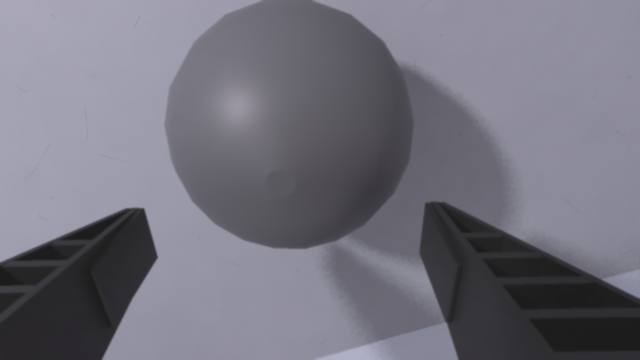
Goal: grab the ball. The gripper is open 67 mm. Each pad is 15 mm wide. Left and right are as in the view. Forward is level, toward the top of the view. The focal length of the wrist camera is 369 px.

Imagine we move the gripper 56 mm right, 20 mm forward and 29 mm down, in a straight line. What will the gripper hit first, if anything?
The ball

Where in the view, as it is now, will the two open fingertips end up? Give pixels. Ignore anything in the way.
(369, 120) and (599, 115)

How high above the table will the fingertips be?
21 mm

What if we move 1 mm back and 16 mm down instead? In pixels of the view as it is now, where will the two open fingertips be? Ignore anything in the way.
(174, 203) and (408, 198)

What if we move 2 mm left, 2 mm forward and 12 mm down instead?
(159, 202) and (404, 197)

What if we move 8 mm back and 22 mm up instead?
(116, 326) and (442, 321)

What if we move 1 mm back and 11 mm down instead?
(168, 215) and (411, 210)
